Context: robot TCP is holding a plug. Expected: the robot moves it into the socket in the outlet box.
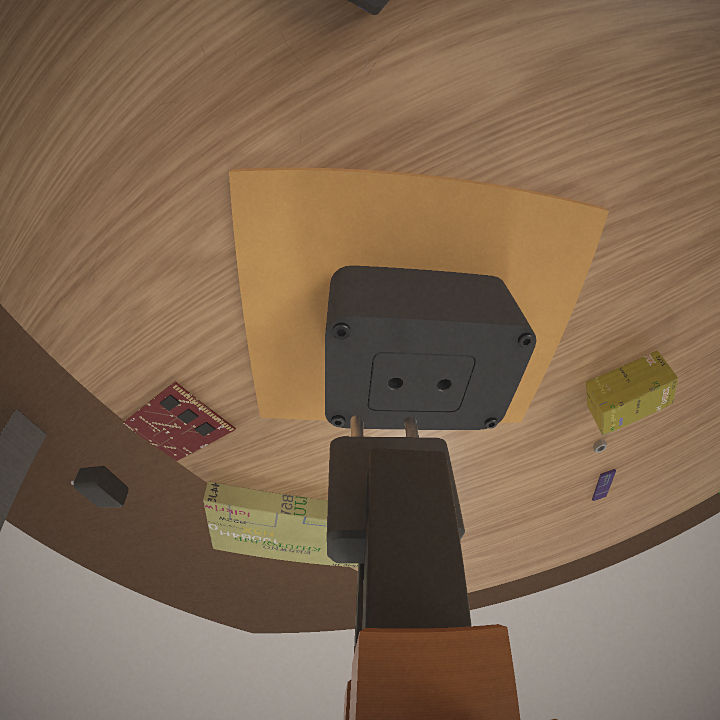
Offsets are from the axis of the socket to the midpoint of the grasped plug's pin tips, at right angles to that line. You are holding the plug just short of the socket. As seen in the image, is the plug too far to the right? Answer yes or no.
No
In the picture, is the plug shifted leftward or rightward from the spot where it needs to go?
It's shifted leftward.
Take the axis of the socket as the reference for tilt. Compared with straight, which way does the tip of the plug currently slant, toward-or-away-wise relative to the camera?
Away from the camera
